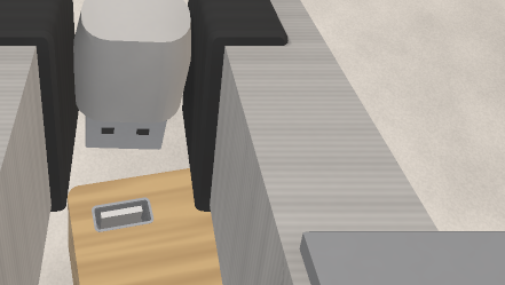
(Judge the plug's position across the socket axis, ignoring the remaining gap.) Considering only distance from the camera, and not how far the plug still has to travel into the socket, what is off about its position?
It is too close to the camera
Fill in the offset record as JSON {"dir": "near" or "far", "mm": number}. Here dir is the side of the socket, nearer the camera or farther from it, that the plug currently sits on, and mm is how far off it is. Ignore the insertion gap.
{"dir": "near", "mm": 4.5}
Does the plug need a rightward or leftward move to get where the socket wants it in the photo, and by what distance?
Rightward, 2.4 mm
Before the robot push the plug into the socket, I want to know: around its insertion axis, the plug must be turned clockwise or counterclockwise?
Counterclockwise
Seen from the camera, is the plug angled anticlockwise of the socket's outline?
No
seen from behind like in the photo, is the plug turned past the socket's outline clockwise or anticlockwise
clockwise
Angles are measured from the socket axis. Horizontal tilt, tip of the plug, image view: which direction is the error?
Right
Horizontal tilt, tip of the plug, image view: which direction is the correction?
Left
